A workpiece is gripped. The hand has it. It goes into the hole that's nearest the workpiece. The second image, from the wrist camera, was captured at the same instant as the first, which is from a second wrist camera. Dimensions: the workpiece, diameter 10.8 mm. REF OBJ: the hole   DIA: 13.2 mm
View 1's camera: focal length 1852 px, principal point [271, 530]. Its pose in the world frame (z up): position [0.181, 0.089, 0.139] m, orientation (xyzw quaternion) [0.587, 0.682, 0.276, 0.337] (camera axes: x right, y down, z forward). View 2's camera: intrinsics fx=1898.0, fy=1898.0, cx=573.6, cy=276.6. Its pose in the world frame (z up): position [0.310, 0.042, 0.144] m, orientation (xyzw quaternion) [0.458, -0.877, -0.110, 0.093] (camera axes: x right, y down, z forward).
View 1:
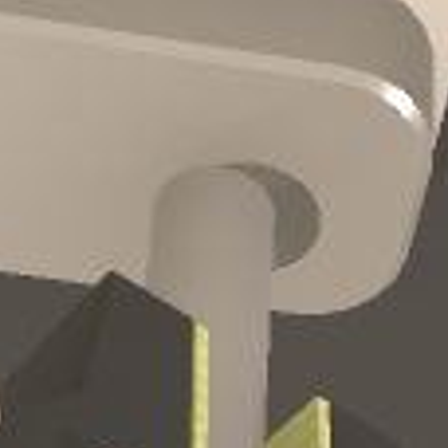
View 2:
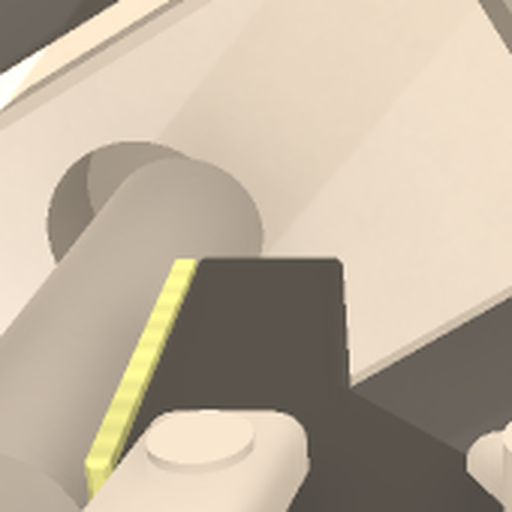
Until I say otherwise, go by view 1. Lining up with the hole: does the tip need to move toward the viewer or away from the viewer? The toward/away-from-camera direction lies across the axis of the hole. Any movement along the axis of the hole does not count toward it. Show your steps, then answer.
View 1: tip at [213, 214], hole at [247, 219]
View 2: tip at [185, 232], hole at [141, 232]
Let g be the gap along the axis, d the offset away from view 1's camera, and s the offset to the right in view 1
s ≈ -3.1 mm
In view 1 it looks -0.1 mm out along the axis: 0.68 g + 0.74 d + 0.01 s = -0.1
In view 2 it looks 2.4 mm across the axis (right is positive): -0.95 d - 0.31 s = 2.4
Solving: g = 1.5 mm, d = -1.5 mm
Final answer: away
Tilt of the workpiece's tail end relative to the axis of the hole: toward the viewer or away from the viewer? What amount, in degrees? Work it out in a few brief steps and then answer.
If it were straight, the workpiece would be seen about 43° from end-on
It's seen about 41° from end-on
Its tail end leans 43 - 41 = 2° toward the viewer, so its tip points away from the viewer
Final answer: 2 degrees toward
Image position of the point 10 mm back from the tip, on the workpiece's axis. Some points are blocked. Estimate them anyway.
[207, 293]
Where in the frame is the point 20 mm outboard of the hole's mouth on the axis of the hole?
[232, 384]
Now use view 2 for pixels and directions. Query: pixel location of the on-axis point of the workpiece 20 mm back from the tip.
[115, 341]
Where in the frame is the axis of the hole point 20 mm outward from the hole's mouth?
[67, 330]
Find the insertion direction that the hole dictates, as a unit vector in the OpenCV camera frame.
[0.00, -0.32, 0.95]
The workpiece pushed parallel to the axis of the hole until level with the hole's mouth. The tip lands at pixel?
[189, 226]
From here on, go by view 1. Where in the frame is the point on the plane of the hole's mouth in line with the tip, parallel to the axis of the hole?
[214, 203]
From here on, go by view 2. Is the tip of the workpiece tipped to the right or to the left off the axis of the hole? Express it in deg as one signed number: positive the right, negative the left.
1
